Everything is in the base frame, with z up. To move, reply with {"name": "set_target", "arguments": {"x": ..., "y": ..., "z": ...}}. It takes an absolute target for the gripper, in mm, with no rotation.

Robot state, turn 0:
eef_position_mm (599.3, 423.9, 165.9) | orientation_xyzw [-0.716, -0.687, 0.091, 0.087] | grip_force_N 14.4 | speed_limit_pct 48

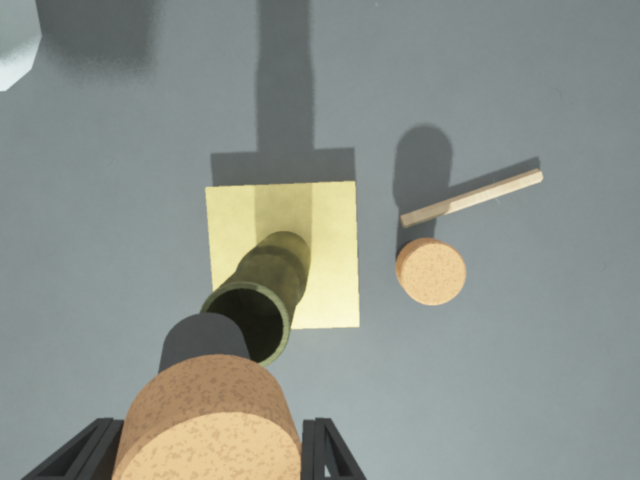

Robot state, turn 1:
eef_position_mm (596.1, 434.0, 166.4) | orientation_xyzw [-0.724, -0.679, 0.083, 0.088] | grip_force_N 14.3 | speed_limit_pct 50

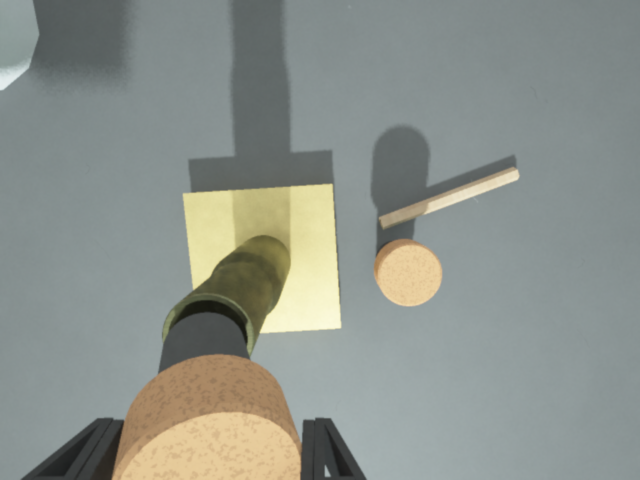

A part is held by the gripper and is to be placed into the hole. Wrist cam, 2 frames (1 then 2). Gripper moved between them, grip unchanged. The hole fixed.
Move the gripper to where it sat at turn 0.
{"name": "set_target", "arguments": {"x": 599.3, "y": 423.9, "z": 165.9}}
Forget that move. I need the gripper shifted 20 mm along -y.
{"name": "set_target", "arguments": {"x": 596.1, "y": 414.0, "z": 166.4}}
